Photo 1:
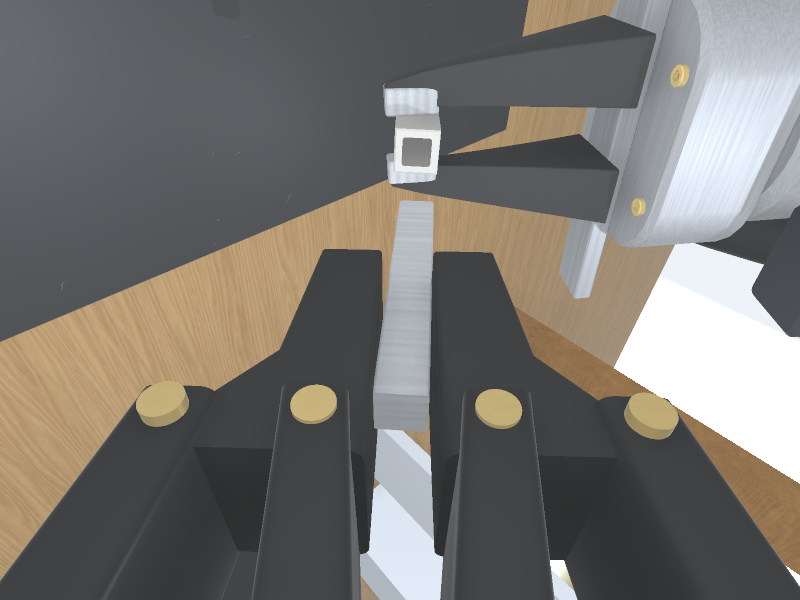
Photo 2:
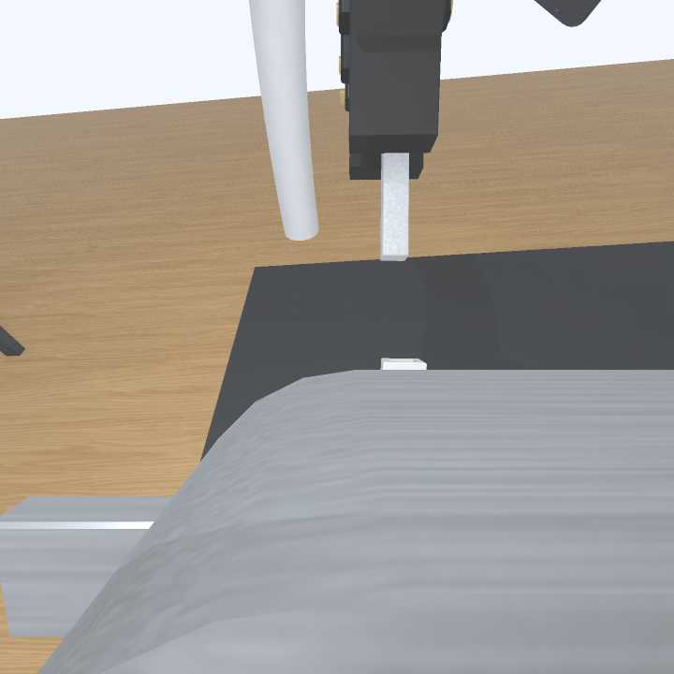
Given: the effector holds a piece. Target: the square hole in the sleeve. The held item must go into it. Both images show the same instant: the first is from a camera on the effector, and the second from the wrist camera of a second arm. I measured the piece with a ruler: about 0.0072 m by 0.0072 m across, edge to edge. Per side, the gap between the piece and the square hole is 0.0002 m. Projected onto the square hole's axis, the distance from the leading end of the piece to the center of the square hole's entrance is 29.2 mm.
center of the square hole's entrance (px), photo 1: (416, 152)
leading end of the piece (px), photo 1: (416, 216)
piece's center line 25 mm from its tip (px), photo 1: (410, 285)
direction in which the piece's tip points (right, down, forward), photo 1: [0.07, -0.62, 0.78]
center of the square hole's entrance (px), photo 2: (402, 360)
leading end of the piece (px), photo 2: (393, 258)
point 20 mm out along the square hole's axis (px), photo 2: (403, 290)
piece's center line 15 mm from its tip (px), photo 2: (394, 205)
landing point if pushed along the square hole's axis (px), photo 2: (392, 360)
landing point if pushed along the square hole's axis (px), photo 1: (415, 162)
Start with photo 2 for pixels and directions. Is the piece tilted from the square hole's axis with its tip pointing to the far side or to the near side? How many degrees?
2.6° to the near side
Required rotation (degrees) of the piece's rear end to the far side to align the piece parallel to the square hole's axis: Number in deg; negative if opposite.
-2.6
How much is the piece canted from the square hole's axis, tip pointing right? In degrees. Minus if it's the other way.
+0.3
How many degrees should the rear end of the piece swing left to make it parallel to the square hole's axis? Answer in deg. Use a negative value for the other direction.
-0.3
